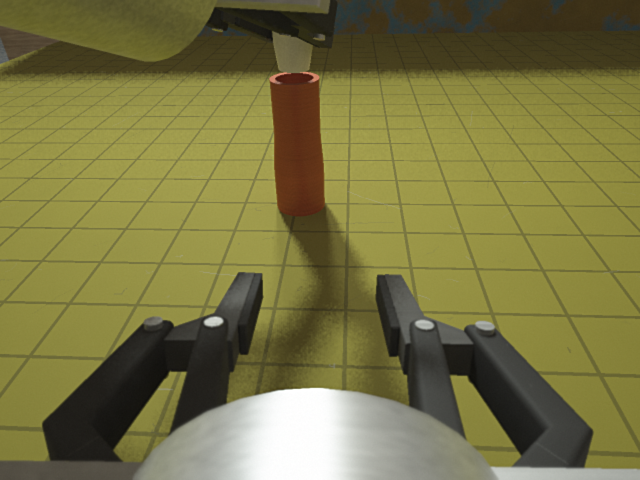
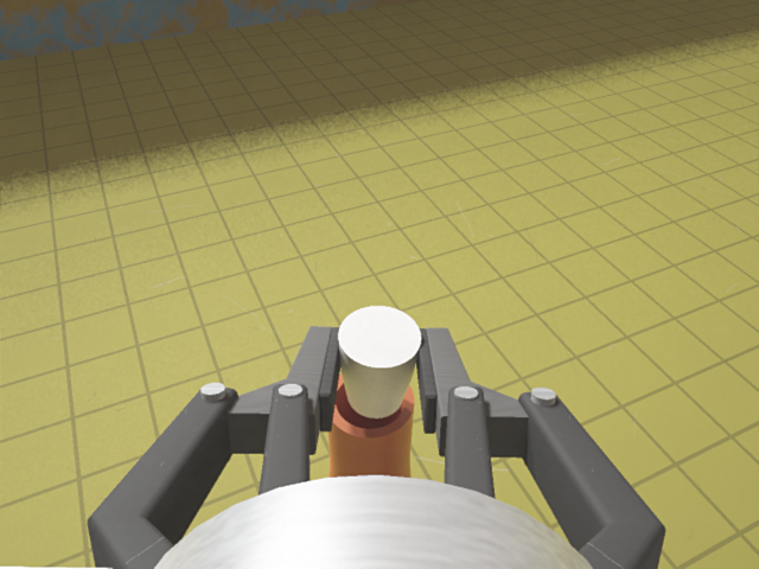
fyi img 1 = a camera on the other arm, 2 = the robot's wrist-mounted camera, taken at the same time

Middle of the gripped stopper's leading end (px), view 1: (293, 68)
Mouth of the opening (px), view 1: (294, 78)
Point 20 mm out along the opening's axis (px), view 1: (292, 34)
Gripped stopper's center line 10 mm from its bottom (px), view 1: (293, 46)
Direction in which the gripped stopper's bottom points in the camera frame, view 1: [-0.01, 0.81, 0.59]
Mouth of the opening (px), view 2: (370, 399)
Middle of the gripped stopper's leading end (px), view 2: (375, 394)
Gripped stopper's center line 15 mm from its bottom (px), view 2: (378, 358)
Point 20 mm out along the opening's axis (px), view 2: (370, 351)
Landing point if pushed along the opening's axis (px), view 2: (375, 406)
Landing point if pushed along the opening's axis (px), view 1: (294, 79)
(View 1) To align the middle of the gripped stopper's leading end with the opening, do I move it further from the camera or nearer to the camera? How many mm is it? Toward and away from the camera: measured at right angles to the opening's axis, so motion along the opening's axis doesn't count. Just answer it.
Further, 2.6 mm
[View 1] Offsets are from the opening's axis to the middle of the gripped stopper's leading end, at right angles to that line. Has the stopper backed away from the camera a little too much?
No
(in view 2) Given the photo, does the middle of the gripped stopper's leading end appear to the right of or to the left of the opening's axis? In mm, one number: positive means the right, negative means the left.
1.4
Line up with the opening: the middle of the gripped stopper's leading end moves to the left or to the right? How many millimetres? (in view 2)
Left, 1.4 mm
